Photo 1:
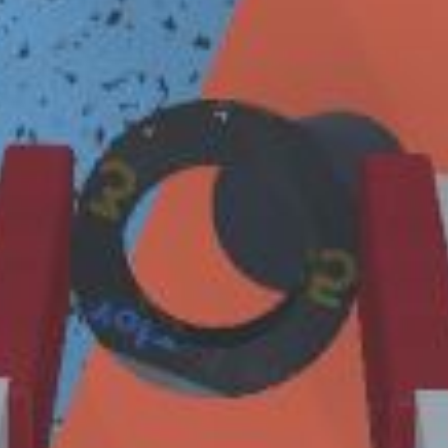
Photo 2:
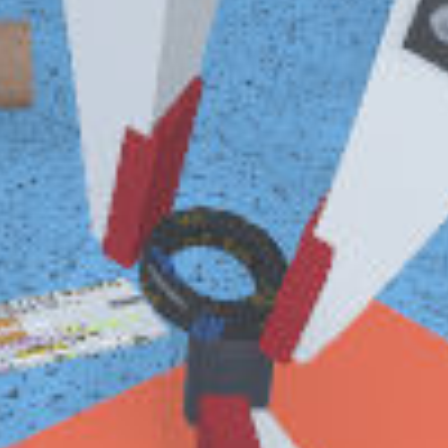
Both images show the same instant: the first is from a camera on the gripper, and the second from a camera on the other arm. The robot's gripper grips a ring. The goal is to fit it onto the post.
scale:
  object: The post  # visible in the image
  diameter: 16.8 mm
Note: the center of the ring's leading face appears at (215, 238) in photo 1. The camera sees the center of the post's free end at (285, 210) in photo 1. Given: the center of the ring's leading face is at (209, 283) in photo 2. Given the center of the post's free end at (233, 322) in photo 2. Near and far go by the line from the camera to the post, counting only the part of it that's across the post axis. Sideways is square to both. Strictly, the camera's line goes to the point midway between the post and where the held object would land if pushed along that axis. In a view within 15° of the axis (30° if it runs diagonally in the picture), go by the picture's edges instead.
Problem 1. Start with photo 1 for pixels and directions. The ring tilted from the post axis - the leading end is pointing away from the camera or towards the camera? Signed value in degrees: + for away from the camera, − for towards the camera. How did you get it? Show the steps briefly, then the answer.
Leading end at (215, 238)
10 mm back along its center line: (214, 272)
If it were straight, that would be at (181, 252)
The difference has a component of 22.0 px towards the camera
At about 10.46 px/mm, that's 22.0 / 10.46 = 2.1 mm
Its tail end leans asin(2.1 / 10) = 12° that way, so its leading end points away from the camera
Answer: 12
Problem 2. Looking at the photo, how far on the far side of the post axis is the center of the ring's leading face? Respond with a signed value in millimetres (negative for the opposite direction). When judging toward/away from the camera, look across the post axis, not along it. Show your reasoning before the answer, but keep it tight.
Photo 1: leading end at (215, 238), post at (285, 210)
Photo 2: leading end at (209, 283), post at (233, 322)
Let g be the gap along the axis, d the offset away from photo 1's camera, and s the offset downward in photo 1
s ≈ -0.1 mm
In photo 1 it looks 7.1 mm out along the axis: 0.3 g + 0.95 d = 7.1
In photo 2 it looks 6.7 mm out along the axis: 0.83 g - 0.03 d - 0.55 s = 6.7
Solving: g = 8.2 mm, d = 4.9 mm
Answer: 4.9
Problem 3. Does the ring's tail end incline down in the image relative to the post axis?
Yes
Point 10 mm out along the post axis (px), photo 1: (255, 222)
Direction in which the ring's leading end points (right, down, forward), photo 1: [0.01, -0.15, 0.99]
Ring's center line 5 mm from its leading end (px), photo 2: (217, 265)
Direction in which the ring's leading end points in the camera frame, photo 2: [-0.16, 0.66, 0.73]
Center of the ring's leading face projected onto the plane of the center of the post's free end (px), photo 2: (207, 320)
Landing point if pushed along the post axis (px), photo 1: (241, 227)
